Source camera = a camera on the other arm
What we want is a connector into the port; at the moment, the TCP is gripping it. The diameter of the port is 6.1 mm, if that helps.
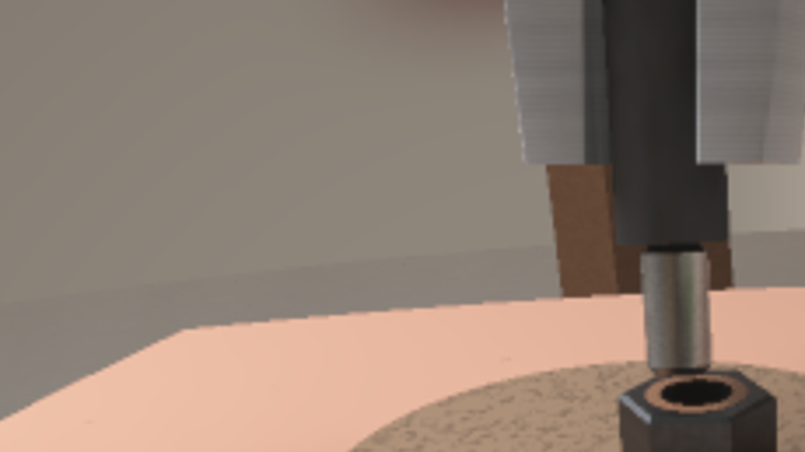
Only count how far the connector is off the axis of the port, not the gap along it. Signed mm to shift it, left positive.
-1.3 mm
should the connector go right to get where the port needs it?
yes
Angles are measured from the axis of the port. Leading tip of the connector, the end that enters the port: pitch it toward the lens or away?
Away
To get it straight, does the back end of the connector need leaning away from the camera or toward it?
Toward the camera
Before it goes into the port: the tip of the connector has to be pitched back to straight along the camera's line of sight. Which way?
Away from the lens
